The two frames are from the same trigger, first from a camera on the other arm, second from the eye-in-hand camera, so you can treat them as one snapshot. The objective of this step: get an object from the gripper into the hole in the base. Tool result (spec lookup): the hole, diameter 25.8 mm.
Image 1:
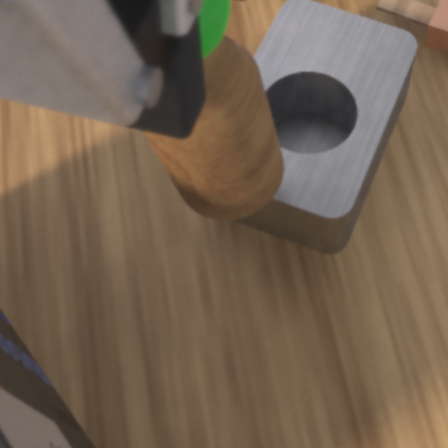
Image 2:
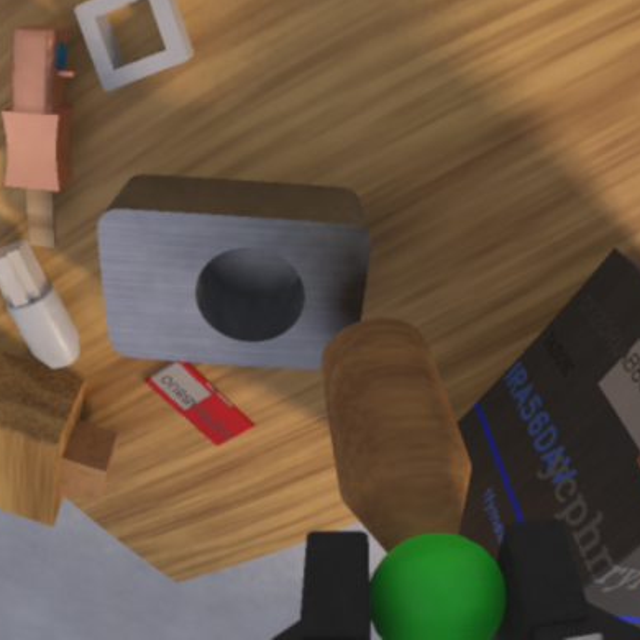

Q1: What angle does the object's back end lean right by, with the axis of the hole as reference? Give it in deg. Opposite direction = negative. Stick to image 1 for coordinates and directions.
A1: -6.1

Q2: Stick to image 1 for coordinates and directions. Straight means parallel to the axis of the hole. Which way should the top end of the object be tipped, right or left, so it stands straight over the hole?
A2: It should be tipped right.

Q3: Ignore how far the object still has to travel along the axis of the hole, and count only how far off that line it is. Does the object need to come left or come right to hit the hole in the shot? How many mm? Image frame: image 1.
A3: Right, 19.9 mm

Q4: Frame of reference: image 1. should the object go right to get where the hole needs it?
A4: yes

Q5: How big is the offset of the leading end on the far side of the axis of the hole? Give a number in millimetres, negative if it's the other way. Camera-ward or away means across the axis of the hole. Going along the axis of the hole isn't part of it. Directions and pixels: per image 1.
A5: -22.5

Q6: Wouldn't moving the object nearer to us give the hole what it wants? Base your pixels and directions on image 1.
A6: No

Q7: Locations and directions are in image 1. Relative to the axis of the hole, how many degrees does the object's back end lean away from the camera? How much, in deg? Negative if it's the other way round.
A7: -1.1
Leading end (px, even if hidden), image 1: (230, 171)
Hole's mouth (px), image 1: (308, 111)
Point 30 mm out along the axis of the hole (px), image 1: (309, 38)
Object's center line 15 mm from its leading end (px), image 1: (217, 139)
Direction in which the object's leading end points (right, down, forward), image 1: [0.05, 0.47, 0.88]
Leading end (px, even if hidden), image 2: (374, 359)
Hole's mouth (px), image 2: (249, 297)
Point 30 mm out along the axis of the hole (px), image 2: (240, 378)
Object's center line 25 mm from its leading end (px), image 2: (396, 443)
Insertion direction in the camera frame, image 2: [-0.11, -0.44, 0.89]
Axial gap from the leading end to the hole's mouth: 11.5 mm
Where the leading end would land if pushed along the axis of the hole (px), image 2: (369, 330)
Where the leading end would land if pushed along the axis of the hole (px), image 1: (234, 194)
